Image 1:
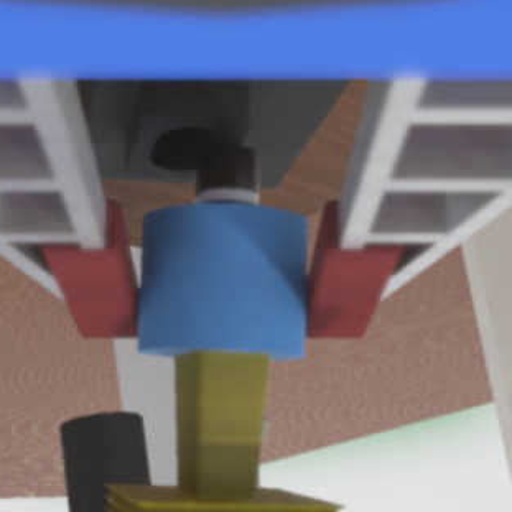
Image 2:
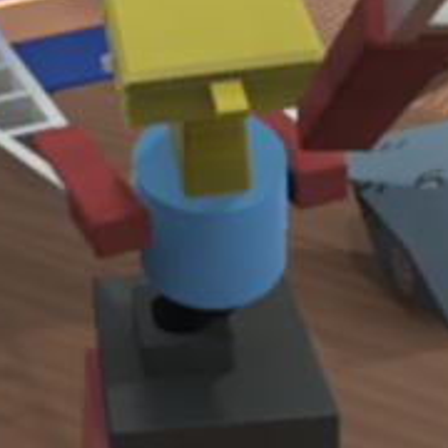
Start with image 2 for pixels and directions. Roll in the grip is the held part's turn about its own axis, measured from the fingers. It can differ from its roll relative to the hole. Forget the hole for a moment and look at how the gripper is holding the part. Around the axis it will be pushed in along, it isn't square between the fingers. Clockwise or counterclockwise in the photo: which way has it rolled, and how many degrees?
clockwise, 13 degrees
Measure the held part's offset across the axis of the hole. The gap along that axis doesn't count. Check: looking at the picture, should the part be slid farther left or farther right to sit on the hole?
Farther left
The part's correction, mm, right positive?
-6 mm
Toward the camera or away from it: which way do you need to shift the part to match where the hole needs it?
Toward
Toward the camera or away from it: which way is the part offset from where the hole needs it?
Away
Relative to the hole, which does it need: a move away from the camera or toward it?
toward
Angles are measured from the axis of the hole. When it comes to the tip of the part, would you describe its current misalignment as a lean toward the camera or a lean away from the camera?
Away
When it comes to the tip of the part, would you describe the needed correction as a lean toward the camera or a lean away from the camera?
Toward
